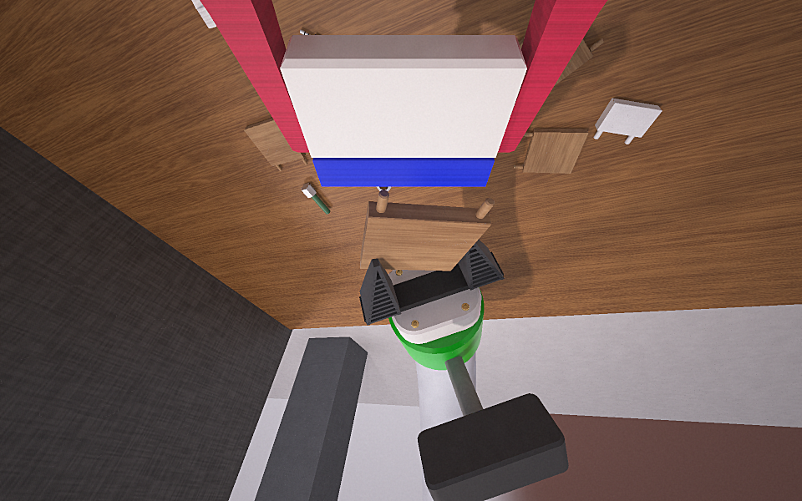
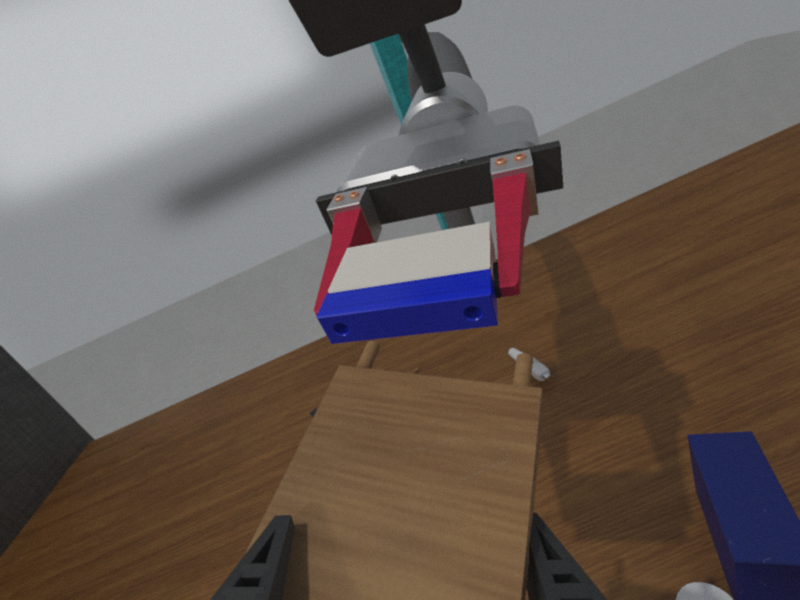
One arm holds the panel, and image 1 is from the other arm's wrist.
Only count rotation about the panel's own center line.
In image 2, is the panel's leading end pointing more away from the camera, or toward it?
Away

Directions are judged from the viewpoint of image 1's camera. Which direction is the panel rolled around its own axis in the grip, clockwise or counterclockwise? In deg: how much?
Clockwise, 15°

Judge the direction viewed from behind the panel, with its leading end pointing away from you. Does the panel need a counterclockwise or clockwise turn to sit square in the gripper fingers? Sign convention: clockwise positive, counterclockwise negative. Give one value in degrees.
15
